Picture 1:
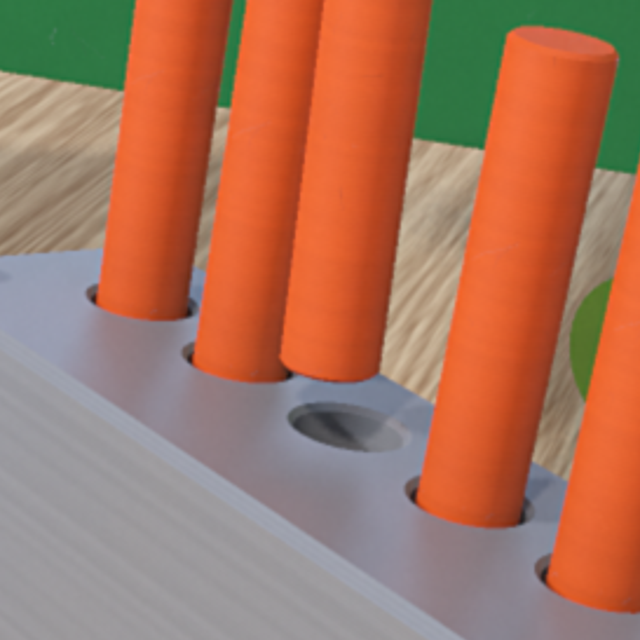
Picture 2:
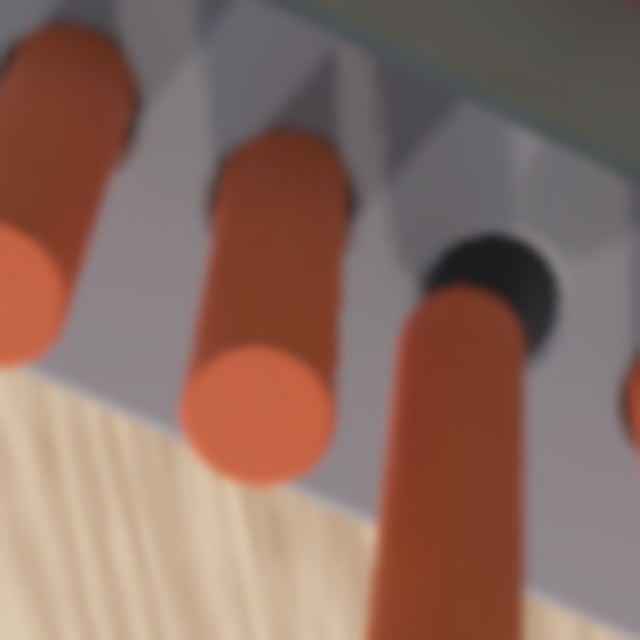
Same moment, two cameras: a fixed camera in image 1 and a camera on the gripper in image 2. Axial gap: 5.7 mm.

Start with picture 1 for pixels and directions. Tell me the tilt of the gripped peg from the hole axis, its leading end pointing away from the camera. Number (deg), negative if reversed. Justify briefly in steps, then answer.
If it were straight, the gripped peg would be seen about 70° from end-on
It's seen about 71° from end-on
Its back end leans 71 - 70 = 1° further from the camera, so its leading end points nearer to the camera
=> -1
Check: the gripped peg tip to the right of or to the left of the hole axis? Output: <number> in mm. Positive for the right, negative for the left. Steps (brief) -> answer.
Leading end at [329, 367], hole at [349, 426]
Gap along the axis ≈ 5.7 mm
Pushed straight in, it lands at [320, 422]
Its miss has a component of 29.7 px to the left
Scale that way ≈ 10.43 px/mm
Offset = 29.7 / 10.43 = 2.8 mm
=> -2.8
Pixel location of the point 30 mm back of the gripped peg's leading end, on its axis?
[371, 54]
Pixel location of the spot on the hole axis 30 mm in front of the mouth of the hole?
[404, 123]
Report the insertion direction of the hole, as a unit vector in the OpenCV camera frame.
[-0.17, 0.90, 0.39]
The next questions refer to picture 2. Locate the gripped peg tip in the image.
[461, 348]
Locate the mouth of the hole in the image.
[492, 304]
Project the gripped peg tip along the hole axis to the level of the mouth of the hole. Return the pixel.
[459, 322]
